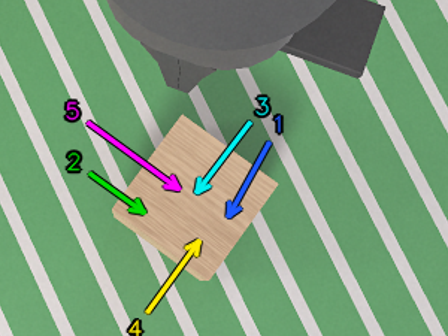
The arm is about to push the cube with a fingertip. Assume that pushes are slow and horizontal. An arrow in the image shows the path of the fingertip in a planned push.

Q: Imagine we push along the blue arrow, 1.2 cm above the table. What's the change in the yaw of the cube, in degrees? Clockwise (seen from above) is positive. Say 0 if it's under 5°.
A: 34
